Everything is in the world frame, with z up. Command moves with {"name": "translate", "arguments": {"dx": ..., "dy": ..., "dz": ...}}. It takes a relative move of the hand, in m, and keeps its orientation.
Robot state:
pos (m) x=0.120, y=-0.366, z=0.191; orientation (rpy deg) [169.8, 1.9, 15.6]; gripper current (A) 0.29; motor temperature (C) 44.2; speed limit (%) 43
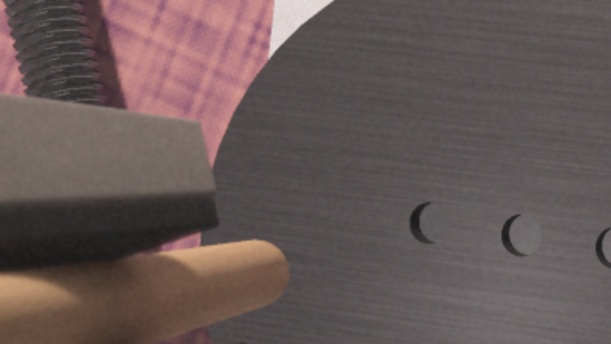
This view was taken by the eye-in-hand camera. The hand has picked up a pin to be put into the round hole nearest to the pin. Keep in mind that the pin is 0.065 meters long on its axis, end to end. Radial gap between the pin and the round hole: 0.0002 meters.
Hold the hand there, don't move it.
{"name": "translate", "arguments": {"dx": 0.000, "dy": 0.000, "dz": 0.000}}
